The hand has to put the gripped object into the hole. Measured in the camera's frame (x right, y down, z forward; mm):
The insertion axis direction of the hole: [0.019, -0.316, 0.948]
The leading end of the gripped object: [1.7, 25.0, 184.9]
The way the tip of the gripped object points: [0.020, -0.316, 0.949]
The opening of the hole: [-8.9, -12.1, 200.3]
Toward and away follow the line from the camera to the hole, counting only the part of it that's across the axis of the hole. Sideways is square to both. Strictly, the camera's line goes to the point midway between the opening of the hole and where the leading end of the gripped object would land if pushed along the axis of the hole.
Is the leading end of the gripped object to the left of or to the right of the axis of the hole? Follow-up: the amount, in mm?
Right, 14.3 mm
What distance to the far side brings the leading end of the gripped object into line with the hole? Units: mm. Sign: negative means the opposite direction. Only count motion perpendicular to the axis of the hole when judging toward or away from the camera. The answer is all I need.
-29.0
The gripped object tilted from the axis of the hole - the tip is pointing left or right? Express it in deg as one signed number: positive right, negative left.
0.0
